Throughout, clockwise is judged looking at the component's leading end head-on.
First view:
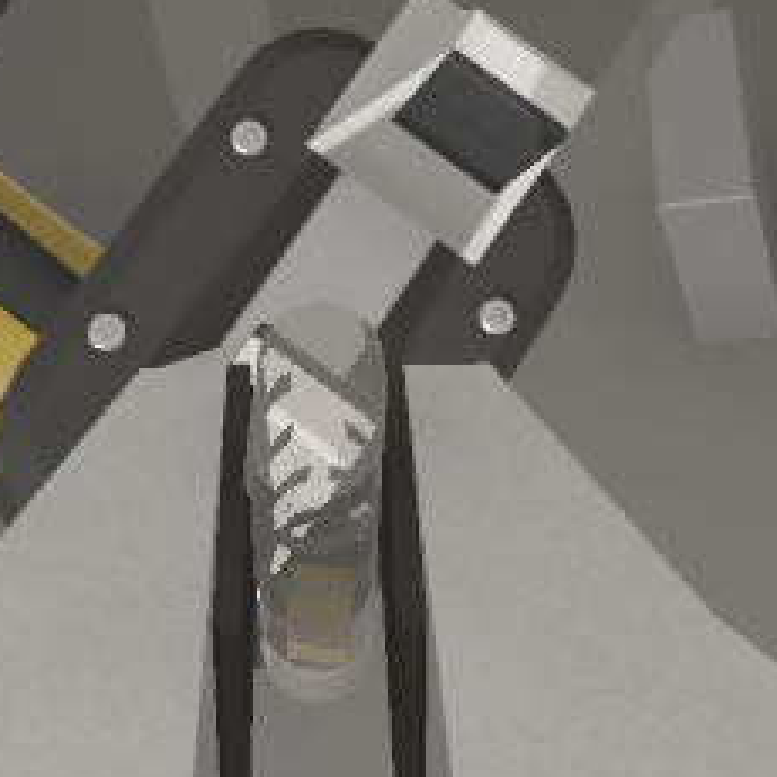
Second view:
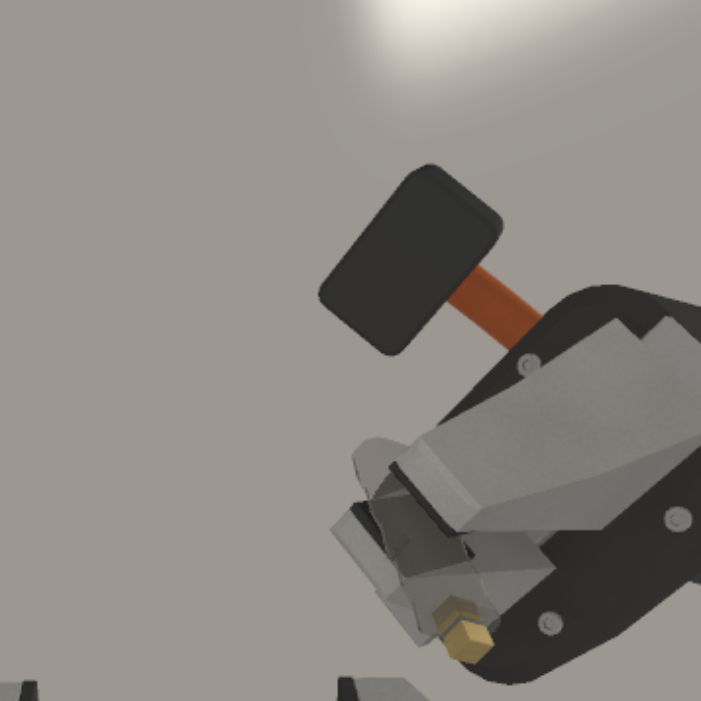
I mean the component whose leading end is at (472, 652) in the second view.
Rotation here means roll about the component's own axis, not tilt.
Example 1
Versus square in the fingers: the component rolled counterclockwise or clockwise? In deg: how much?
Counterclockwise, 6.4 degrees
